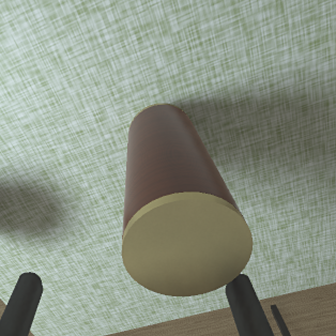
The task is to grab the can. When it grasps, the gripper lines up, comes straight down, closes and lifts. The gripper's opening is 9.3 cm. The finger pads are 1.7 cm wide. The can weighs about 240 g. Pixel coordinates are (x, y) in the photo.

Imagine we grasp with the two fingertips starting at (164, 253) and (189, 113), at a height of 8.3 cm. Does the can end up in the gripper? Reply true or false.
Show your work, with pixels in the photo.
Way in: clear.
The fingers overlap it by 5.1 cm from their tips.
Width at the pads: 5.3 cm
Once gripped, the pads press on it head-on.
Weight: about 240 g
Center of mass: (169, 174), 0.2 cm horizontally from the middle of where it's gripped
The pads can hold that.
Answer: true
